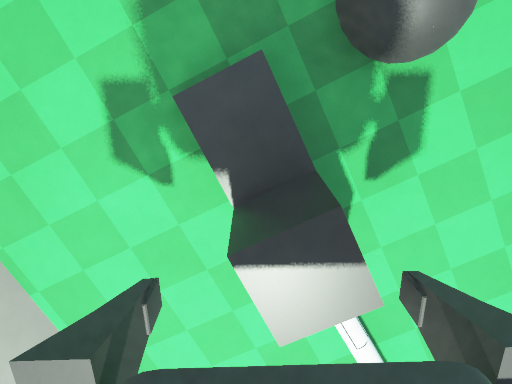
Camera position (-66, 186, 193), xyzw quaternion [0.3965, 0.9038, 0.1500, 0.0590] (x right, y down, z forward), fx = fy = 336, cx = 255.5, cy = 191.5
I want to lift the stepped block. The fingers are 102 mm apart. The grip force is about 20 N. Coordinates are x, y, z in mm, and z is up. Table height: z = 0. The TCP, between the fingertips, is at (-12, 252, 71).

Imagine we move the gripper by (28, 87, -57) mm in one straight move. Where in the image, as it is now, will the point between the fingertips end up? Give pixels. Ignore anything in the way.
(338, 338)

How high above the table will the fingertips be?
13 mm

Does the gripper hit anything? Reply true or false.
false

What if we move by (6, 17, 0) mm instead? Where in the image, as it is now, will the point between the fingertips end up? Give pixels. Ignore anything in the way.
(299, 318)

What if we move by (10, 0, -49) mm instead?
(260, 249)

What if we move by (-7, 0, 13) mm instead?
(296, 296)

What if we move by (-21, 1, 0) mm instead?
(317, 257)

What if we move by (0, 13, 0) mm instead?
(302, 305)

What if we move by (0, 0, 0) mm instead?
(279, 288)
